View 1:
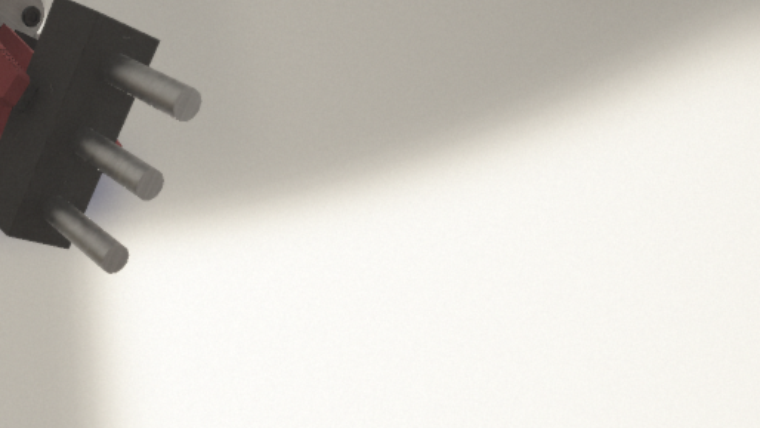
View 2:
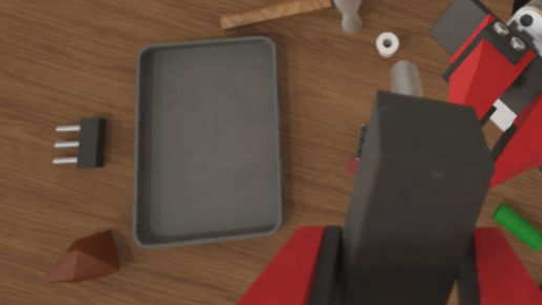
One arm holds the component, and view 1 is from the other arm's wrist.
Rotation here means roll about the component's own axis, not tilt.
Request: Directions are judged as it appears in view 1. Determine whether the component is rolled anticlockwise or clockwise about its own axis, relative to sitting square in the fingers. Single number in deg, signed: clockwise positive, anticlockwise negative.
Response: -14

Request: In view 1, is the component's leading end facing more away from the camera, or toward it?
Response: Toward
